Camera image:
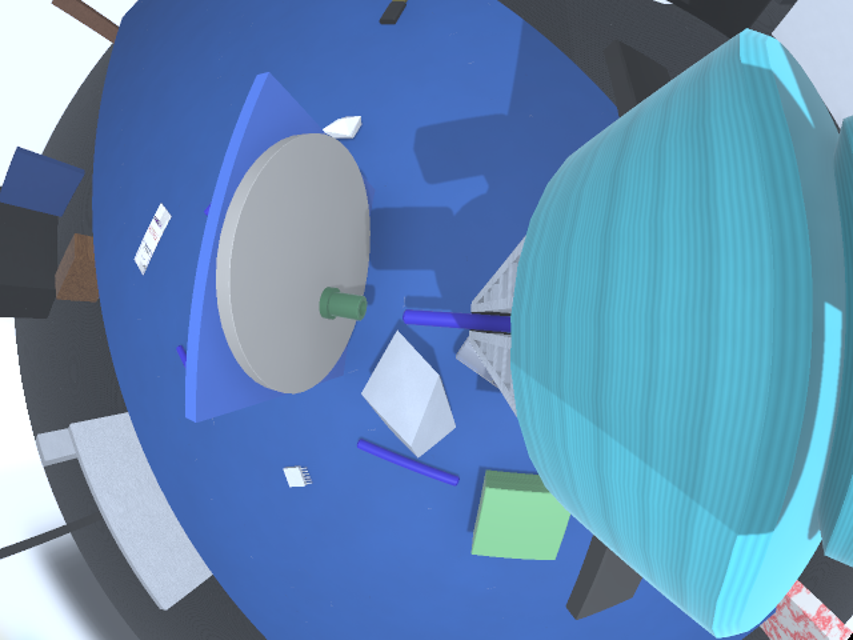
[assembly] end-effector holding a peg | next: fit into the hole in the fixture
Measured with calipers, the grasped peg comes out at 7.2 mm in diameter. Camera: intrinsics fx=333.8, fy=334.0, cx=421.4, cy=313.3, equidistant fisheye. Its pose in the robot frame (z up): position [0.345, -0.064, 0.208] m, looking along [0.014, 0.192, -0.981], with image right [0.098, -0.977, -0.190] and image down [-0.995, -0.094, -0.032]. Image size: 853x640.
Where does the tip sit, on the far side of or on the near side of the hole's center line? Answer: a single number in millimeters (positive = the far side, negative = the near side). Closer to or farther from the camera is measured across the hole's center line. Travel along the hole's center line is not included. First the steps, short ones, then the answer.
Tip at (404, 316), hole at (362, 308)
Gap along the axis ≈ 21.7 mm
Pushed straight in, it lands at (362, 309)
Its miss has a component of 0.5 px to the far side
Scale that way ≈ 0.72 px/mm
Offset = 0.5 / 0.72 = 0.7 mm
Answer: 0.7
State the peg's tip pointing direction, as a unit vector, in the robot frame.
[-0.02, 1.00, -0.06]
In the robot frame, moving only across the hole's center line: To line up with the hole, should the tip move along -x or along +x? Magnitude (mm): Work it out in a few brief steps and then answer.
Move toward the bottom of the picture ≈ -0.6 mm, along [-1.00, 0.06, 0.01]
Move to the far side ≈ -0.7 mm, along [-0.01, 0.00, -1.00]
x: -0.6 × -1.0 + -0.7 × -0.01 = 0.6 mm
Answer: +x, 0.6 mm
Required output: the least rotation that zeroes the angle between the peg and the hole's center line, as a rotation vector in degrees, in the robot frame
[4, 0, -5]
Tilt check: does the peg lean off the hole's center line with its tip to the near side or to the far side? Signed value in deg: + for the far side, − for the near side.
4
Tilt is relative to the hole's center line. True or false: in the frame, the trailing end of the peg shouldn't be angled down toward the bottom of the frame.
False
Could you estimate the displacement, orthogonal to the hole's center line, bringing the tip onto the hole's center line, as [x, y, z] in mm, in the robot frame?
[0.6, 0.0, 0.7]
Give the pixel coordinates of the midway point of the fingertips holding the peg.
(482, 322)
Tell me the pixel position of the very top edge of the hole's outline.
(363, 300)
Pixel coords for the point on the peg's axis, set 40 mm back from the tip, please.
(487, 322)
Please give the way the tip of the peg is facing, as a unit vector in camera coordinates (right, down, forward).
[-0.96, -0.07, 0.25]
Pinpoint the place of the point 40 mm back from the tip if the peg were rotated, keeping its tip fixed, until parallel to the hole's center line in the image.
(487, 330)
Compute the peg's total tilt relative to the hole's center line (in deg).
6°
